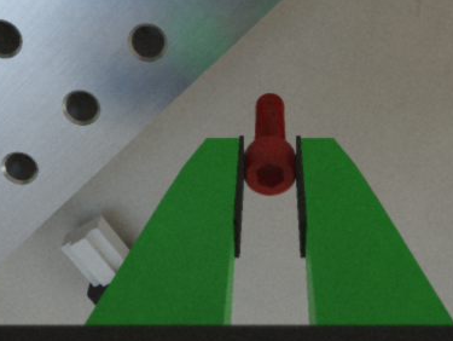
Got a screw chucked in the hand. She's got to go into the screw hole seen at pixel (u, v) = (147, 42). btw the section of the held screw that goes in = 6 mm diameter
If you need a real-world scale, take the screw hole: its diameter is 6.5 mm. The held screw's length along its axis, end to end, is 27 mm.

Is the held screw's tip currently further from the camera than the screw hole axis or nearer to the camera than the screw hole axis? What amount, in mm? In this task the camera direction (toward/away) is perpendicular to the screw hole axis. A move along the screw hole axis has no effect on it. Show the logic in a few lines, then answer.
Tip at [270, 105], screw hole at [147, 42]
Gap along the axis ≈ 3.0 mm
Pushed straight in, it lands at [269, 100]
Its miss has a component of 49.1 px further from the camera
Scale that way ≈ 4.7 px/mm
Offset = 49.1 / 4.7 = 10.4 mm
=> further, 10.4 mm
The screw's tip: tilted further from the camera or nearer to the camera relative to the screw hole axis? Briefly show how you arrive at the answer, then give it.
If it were straight, the screw would be seen about 21° from end-on
It's seen about 27° from end-on
Its back end leans 27 - 21 = 6° further from the camera, so its tip points nearer to the camera
=> nearer
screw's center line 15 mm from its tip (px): [270, 142]
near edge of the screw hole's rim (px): [147, 26]
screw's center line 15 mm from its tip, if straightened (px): [274, 134]
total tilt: 7°
